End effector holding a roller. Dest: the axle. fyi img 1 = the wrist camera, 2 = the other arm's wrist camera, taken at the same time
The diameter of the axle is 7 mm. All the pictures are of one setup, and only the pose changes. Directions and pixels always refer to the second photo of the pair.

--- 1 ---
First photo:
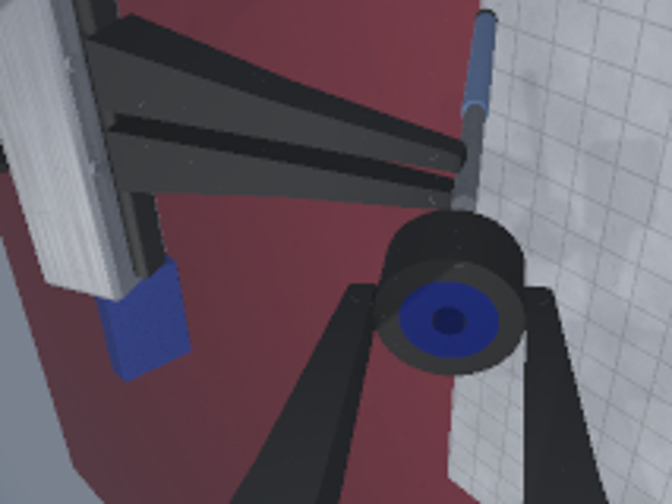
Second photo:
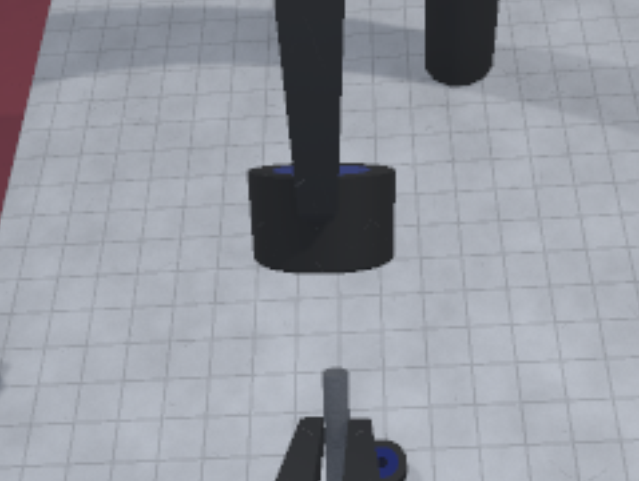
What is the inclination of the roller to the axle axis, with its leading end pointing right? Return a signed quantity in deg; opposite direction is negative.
0
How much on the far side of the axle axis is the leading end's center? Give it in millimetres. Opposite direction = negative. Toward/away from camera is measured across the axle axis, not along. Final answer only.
0
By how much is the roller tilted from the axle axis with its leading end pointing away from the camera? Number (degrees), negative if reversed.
0

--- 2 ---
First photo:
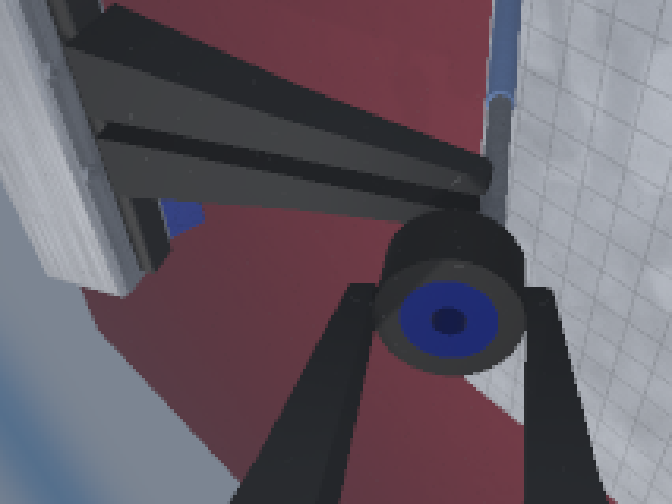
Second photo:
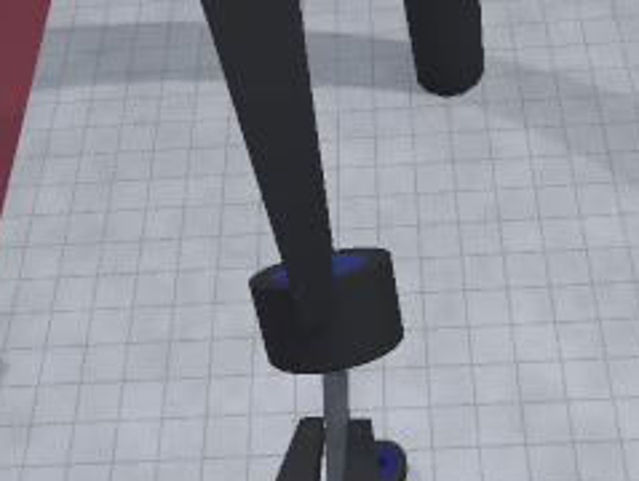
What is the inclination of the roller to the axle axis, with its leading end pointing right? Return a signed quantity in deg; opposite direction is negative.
10
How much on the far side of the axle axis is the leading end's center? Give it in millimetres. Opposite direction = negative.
-8
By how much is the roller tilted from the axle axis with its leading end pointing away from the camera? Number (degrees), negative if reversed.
-1

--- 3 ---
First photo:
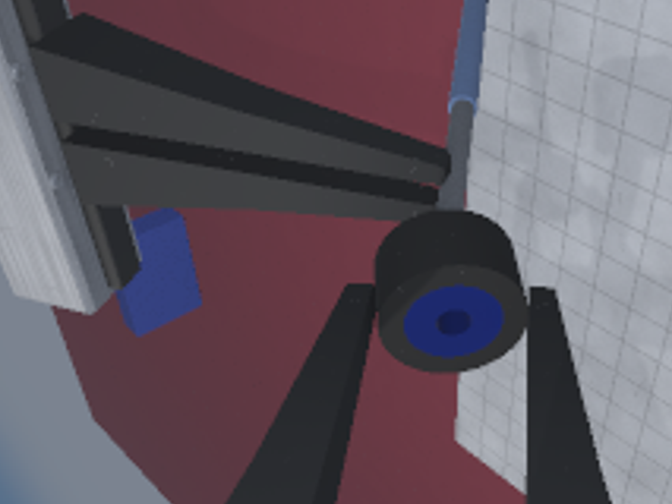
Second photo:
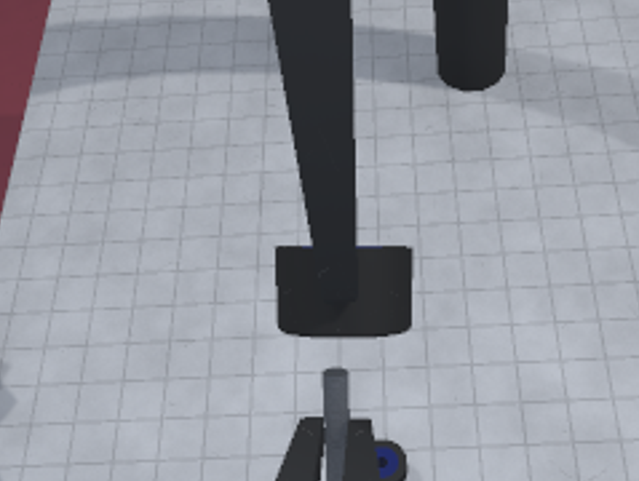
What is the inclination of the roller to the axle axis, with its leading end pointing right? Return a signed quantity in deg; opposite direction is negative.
-1
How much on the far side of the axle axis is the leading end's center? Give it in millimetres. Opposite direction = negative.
0
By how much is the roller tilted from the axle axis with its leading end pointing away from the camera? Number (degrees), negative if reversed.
-10

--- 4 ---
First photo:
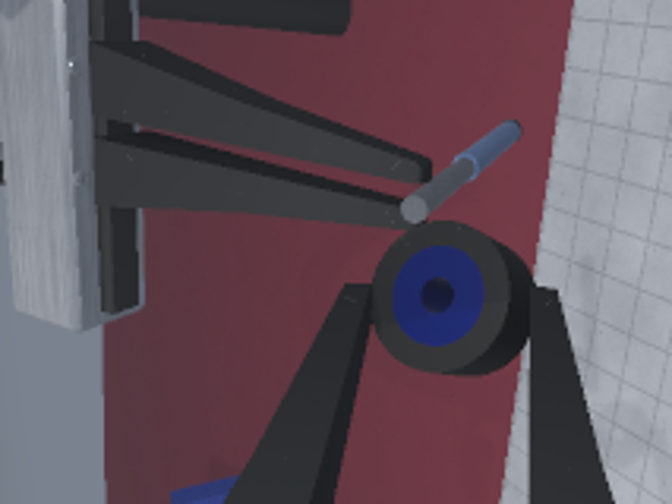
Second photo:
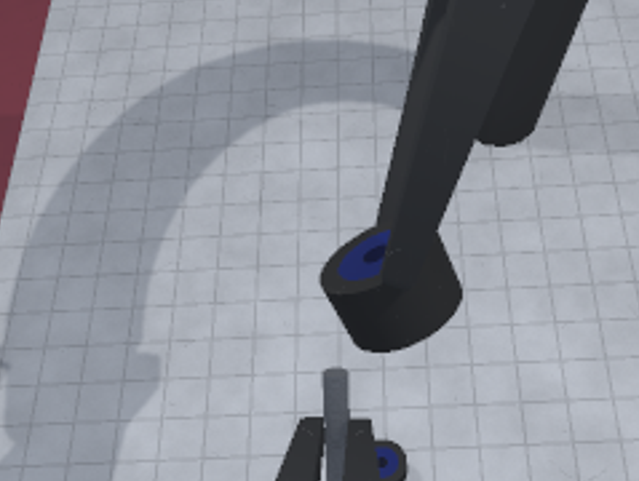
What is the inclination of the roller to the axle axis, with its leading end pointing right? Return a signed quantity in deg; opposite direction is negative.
25
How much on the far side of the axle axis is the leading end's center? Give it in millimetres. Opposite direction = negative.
19
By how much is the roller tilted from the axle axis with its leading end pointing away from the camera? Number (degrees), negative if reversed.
15
